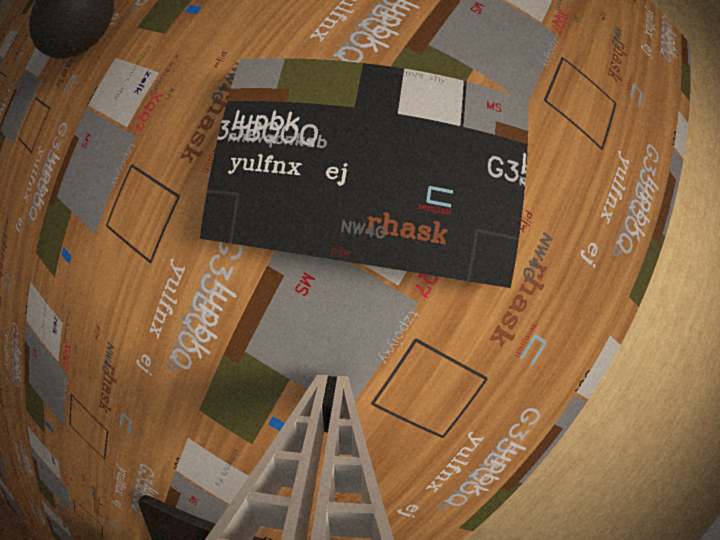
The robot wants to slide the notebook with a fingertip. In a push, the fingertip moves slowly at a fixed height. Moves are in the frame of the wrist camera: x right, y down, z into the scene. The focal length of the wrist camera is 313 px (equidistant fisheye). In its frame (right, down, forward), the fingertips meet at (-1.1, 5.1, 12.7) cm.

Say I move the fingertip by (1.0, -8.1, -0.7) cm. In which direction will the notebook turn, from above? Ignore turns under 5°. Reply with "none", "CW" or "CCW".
none

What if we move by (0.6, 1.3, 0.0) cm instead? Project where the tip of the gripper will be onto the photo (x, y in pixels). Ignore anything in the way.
(347, 415)

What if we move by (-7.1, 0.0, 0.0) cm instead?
(185, 377)

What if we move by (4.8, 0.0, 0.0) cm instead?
(443, 387)

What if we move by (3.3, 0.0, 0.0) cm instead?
(410, 389)
